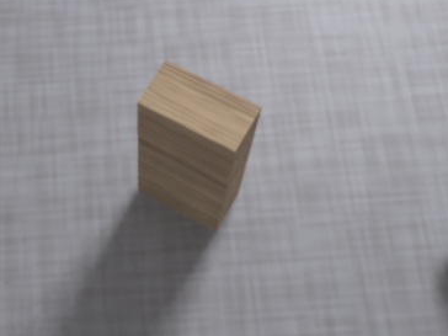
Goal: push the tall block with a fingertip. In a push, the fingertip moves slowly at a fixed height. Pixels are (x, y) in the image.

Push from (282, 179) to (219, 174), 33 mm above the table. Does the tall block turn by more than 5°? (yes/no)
no
